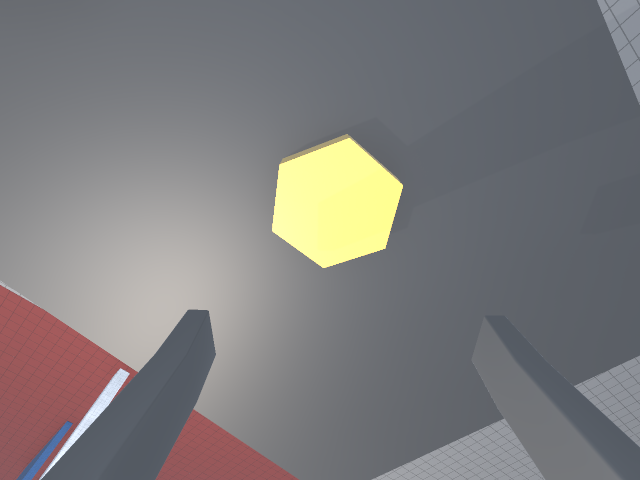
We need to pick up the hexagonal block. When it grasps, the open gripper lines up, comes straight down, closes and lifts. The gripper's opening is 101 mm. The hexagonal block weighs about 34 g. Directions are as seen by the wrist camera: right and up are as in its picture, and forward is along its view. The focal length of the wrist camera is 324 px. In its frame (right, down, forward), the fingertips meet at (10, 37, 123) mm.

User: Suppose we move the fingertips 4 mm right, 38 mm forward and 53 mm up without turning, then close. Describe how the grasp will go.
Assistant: It's held firmly, and lifts cleanly.

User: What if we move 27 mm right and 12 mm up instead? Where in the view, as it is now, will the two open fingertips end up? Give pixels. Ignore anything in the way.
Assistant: (282, 302) and (547, 307)

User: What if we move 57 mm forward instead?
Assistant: (246, 304) and (427, 307)
